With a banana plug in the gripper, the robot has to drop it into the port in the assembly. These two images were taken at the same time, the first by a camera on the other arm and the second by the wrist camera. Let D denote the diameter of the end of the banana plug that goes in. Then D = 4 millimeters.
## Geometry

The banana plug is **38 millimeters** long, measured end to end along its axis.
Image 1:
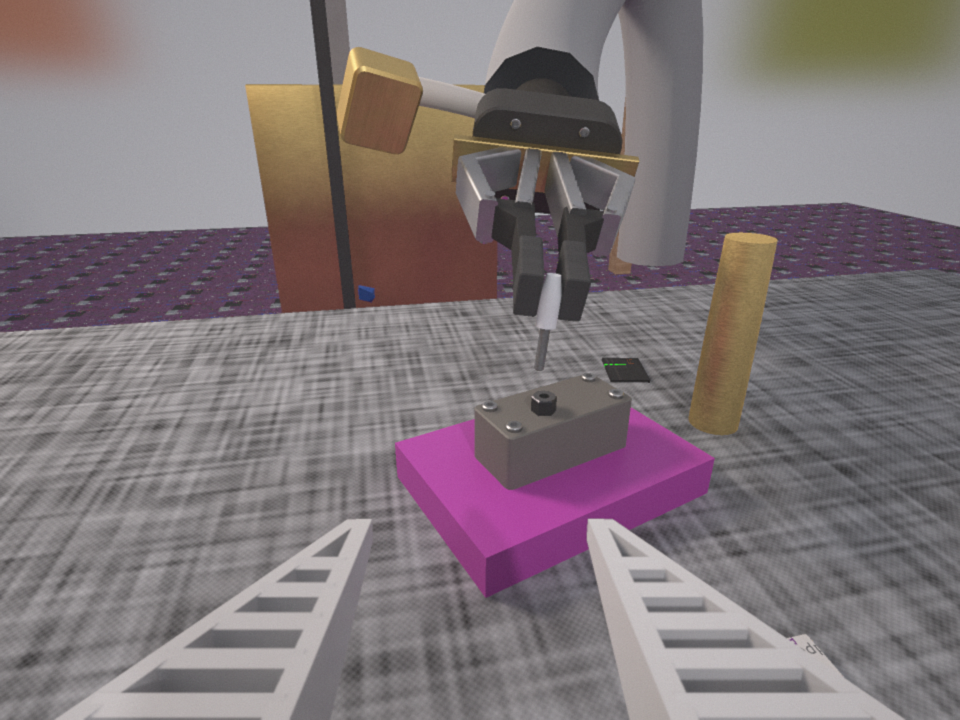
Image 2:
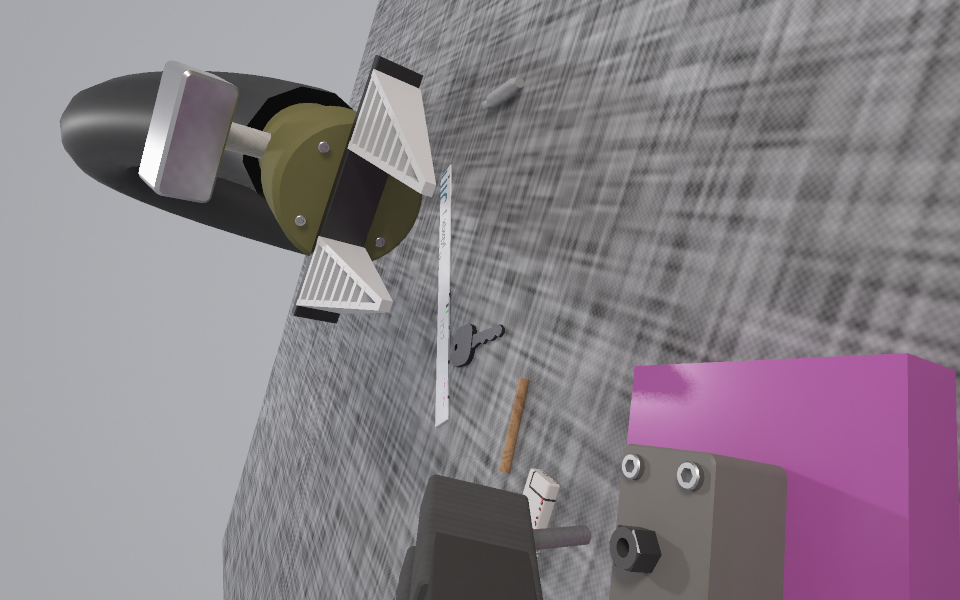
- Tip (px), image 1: (538, 369)
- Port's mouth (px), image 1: (544, 396)
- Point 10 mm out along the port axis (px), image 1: (545, 373)
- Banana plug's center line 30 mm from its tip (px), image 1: (550, 295)
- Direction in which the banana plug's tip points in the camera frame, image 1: [-0.11, 0.93, 0.35]
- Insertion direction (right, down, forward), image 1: [0.00, 0.90, 0.43]
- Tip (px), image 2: (587, 534)
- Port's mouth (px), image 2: (622, 547)
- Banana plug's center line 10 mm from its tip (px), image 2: (549, 538)
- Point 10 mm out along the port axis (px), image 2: (587, 544)
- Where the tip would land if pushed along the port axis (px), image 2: (628, 538)
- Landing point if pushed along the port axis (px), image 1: (537, 395)
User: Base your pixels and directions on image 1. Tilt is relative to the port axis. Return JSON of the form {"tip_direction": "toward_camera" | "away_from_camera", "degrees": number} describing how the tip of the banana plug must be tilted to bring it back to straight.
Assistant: {"tip_direction": "away_from_camera", "degrees": 5}
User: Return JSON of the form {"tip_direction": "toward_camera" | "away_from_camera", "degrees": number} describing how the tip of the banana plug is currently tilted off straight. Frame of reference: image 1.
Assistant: {"tip_direction": "toward_camera", "degrees": 5}
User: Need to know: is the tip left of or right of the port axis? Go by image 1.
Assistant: Left
